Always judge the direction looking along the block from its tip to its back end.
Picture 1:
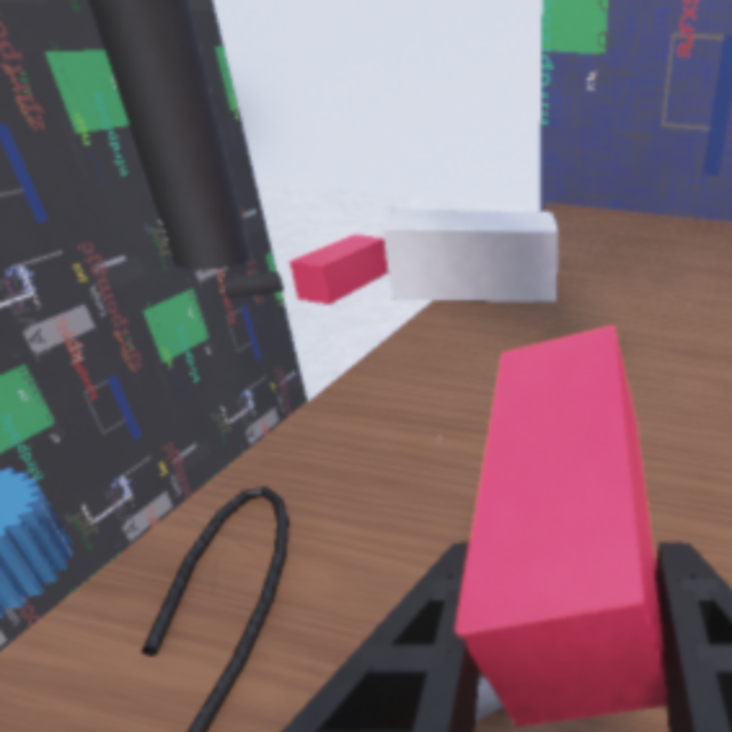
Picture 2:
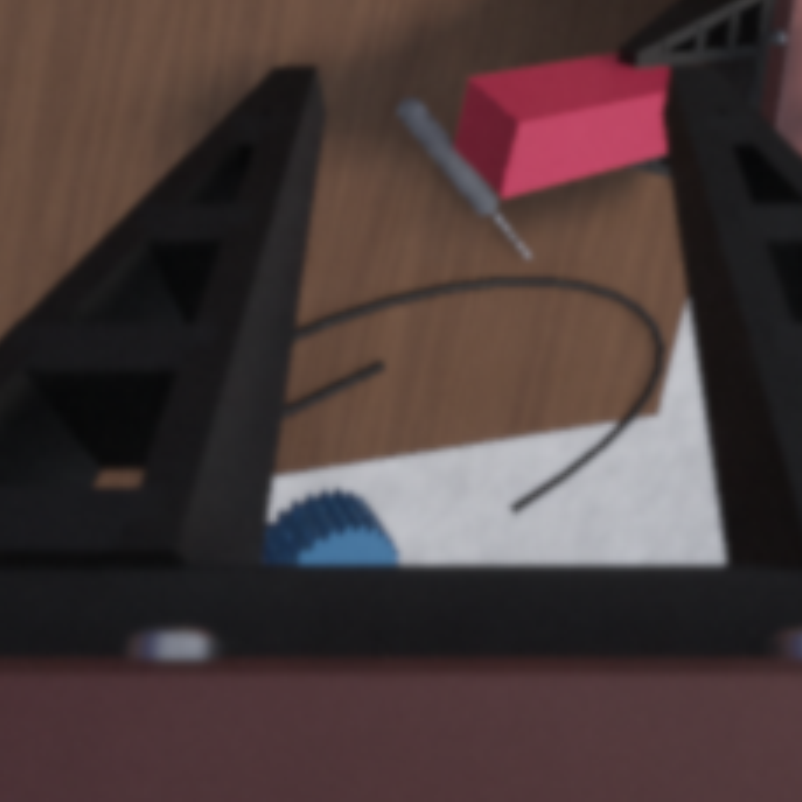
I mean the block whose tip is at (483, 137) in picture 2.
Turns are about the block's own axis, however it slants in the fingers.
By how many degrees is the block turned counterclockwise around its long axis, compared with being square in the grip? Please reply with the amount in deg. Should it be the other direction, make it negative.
-15
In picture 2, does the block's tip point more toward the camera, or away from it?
toward
